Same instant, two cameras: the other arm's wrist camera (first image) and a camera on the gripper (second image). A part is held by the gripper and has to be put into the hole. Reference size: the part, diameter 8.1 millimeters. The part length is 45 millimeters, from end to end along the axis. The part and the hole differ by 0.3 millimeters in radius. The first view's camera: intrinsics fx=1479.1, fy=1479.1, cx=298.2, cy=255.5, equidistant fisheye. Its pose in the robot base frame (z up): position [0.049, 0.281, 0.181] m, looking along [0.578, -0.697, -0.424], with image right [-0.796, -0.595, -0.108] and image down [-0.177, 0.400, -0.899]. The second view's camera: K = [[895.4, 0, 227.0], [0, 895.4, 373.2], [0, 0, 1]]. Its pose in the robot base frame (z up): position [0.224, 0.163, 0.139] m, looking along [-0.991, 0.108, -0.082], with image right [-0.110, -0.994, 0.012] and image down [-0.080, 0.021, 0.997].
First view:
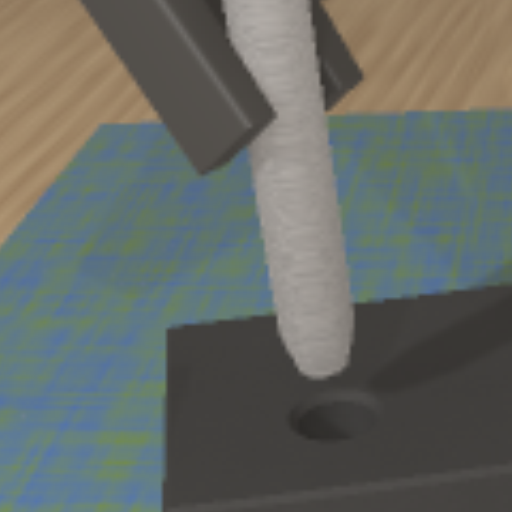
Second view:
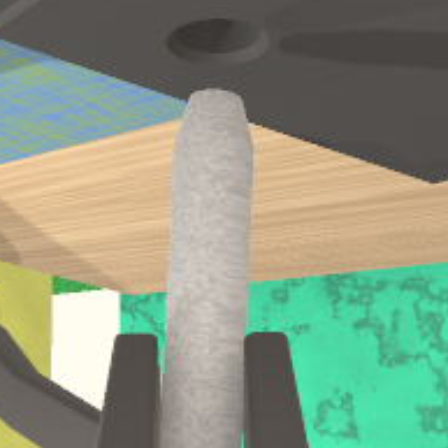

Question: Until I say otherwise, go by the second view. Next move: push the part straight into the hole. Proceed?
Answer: No. Tilt the part's back end 3.0° right, pivoting on its leading end. Move the part 1 mm farther from the camera. Then slide it straight in.
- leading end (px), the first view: (322, 363)
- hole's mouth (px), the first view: (336, 414)
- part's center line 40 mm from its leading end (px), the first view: (267, 9)
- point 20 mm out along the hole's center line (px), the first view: (317, 249)
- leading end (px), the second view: (215, 99)
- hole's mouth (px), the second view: (217, 43)
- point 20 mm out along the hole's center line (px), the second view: (220, 235)
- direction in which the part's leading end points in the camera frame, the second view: [0.04, -1.00, 0.08]
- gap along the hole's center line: 6 mm
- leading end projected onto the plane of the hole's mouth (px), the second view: (215, 39)
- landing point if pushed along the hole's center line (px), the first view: (328, 413)
